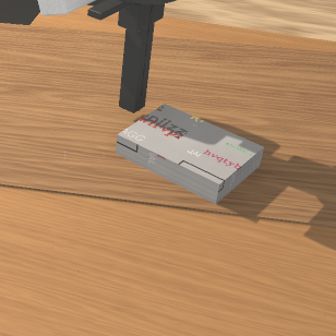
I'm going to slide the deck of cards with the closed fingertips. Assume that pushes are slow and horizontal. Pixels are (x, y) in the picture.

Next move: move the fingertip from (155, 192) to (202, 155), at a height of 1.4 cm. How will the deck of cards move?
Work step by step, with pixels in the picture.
In the picture, it goes mostly right.
The center of mass is at (188, 150). Projected to the push's height, it's at (188, 145).
The push's line passes below the center of mass.
Pushing right, below the center of mass, turns it counterclockwise.
Answer: It slides, and turns counterclockwise by about 15° (seen from above).
